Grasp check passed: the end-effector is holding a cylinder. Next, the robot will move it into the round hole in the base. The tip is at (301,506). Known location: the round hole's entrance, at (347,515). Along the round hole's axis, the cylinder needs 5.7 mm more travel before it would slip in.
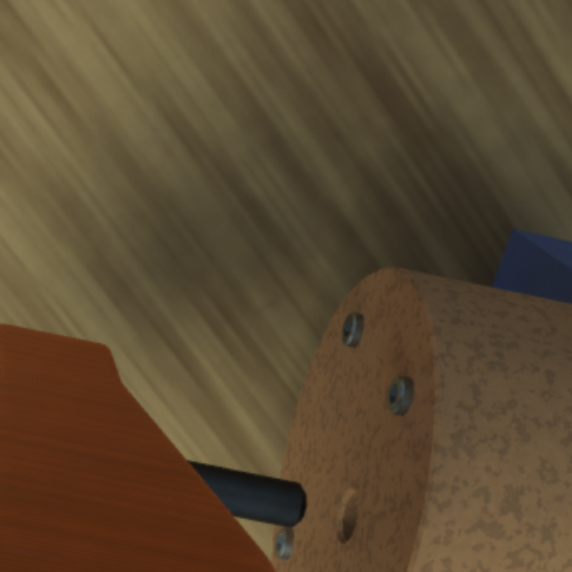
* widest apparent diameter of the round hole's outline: 48 px
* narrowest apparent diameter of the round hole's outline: 16 px
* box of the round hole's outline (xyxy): [338, 492, 356, 539]
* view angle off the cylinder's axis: 73°
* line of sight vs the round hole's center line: 71°
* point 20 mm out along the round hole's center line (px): (188,483)
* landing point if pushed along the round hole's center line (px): (347,515)
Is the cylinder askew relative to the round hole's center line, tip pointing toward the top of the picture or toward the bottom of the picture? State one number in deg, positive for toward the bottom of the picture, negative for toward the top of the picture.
0
